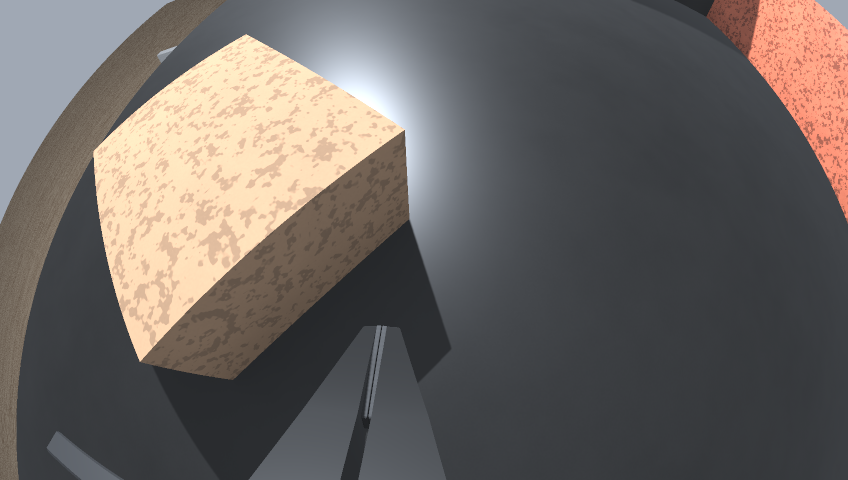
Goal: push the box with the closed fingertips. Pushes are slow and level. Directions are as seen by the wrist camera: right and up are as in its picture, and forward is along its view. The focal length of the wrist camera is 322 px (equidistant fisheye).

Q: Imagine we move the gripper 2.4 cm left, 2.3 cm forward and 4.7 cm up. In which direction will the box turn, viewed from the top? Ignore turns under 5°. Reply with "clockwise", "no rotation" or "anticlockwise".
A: anticlockwise

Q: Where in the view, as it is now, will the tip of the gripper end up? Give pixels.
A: [321, 169]

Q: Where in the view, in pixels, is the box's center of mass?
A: [222, 177]

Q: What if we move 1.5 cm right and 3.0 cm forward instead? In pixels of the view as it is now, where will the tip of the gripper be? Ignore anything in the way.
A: [435, 308]
